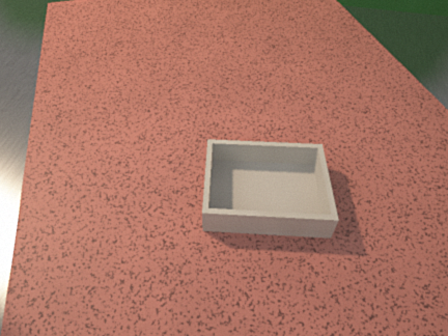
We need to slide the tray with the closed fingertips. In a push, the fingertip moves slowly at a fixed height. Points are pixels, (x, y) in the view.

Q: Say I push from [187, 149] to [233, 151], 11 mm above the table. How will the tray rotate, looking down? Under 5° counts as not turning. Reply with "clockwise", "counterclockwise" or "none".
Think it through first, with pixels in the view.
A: In the view, it goes mostly right.
The center of mass is at [264, 188].
The push's line passes above the center of mass.
Pushing right, above the center of mass, turns it clockwise.
Answer: clockwise
